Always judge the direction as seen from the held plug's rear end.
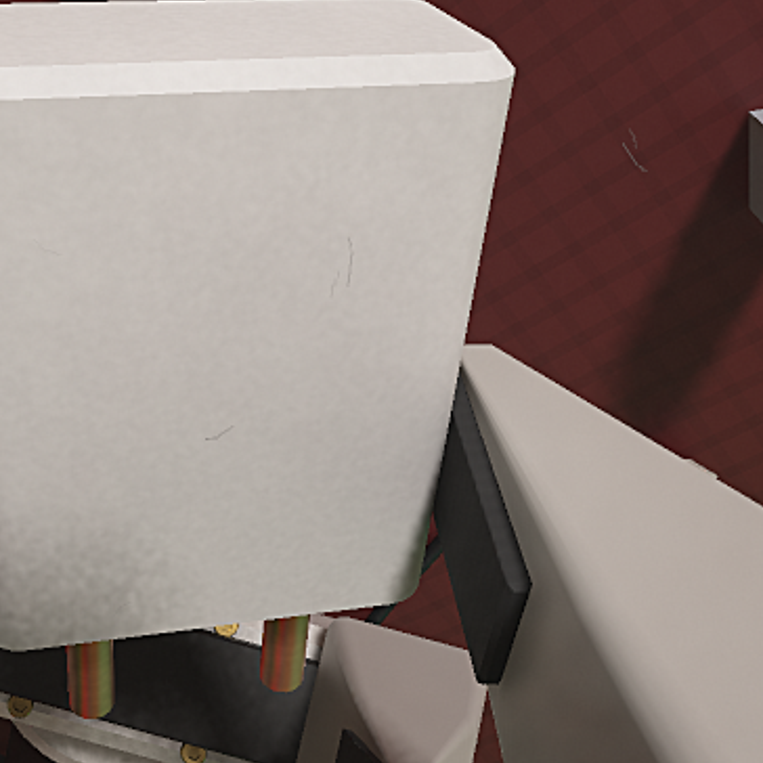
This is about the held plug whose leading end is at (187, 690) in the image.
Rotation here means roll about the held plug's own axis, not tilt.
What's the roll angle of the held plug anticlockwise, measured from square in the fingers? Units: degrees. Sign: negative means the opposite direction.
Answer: 10
